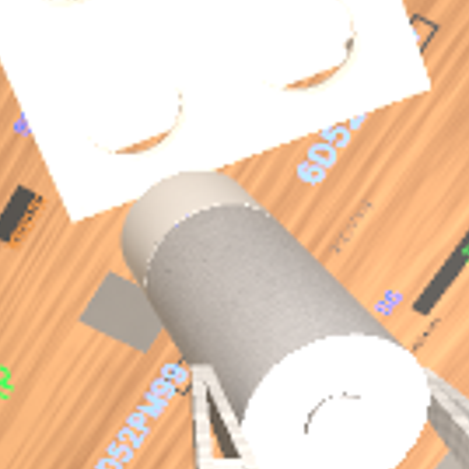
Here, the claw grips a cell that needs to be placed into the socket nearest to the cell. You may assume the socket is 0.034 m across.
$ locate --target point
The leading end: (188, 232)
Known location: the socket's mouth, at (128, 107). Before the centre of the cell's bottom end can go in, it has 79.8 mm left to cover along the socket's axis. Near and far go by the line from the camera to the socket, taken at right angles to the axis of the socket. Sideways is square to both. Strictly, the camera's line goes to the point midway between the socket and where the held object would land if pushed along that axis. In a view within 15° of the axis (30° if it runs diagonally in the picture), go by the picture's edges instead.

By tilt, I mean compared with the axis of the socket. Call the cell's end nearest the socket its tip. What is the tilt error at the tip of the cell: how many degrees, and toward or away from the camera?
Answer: 7° toward the camera
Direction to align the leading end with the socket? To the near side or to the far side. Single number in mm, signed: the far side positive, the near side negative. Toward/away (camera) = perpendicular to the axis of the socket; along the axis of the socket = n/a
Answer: -2.9
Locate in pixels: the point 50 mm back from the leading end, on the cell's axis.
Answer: (301, 375)
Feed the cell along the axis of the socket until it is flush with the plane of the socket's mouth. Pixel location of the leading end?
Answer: (127, 117)
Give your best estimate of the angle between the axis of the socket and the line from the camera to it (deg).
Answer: 22 degrees
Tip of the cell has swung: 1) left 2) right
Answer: 1
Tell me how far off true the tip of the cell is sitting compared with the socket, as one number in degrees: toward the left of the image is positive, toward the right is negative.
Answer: 7°
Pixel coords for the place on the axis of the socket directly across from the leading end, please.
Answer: (190, 219)
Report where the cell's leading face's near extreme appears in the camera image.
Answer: (160, 178)
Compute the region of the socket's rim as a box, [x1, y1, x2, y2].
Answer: [75, 57, 181, 156]
